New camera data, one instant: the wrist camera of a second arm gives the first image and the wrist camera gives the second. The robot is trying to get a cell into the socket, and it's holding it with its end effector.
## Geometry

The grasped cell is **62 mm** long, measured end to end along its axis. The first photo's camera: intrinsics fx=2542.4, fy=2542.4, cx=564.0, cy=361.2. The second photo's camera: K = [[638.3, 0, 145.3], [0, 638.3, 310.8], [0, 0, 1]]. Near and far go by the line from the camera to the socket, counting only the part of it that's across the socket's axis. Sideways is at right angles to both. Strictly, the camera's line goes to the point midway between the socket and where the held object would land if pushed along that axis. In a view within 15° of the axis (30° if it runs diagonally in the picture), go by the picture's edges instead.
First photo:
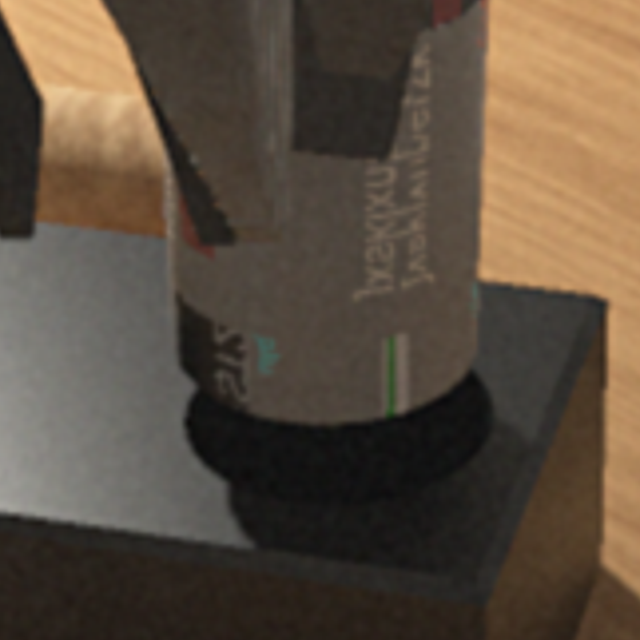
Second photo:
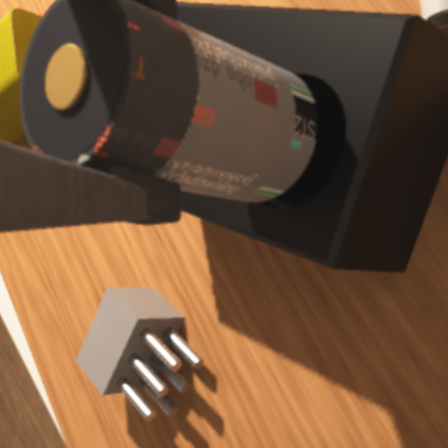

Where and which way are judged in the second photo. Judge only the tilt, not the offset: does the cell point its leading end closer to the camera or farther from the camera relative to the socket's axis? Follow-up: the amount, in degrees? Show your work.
If it were straight, the cell would be seen about 39° from end-on
It's seen about 37° from end-on
Its rear end leans 39 - 37 = 2° closer to the camera, so its leading end points farther from the camera
=> farther, 2°
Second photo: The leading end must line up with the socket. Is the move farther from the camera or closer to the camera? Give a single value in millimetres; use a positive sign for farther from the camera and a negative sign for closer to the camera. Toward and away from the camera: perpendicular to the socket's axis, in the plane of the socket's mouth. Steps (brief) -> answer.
The second photo: leading end at [259, 136], socket at [286, 141]
The first photo: leading end at [324, 339], socket at [339, 413]
Let g be the gap along the axis, d the offset away from the second photo's camera, and s the offset downward in the second photo
s ≈ 0.6 mm
In the second photo it looks 6.8 mm out along the axis: 0.6 g + 0.8 d = 6.8
In the first photo it looks -1.2 mm across the axis (right is positive): -0.94 d - 0.34 s = -1.2
Solving: g = 9.9 mm, d = 1.1 mm
=> -1.1
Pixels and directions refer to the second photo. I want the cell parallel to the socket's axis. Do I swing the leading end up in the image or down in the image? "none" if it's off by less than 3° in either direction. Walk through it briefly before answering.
Leading end at [259, 136]
50 mm back along its center line: [112, 91]
If it were straight, that would be at [106, 94]
The difference has a component of 4.1 px up in the image
At about 5.3 px/mm, that's 4.1 / 5.3 = 0.8 mm
Its rear end leans asin(0.8 / 50) = 1° that way, so its leading end points down in the image
=> none
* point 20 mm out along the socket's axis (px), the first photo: [332, 258]
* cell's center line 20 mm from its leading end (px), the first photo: [324, 177]
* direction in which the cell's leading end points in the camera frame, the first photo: [-0.05, 0.84, 0.54]
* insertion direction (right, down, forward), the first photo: [-0.01, 0.84, 0.55]
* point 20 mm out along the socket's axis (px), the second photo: [238, 128]
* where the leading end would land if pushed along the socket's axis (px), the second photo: [282, 143]
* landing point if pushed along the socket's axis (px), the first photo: [328, 415]
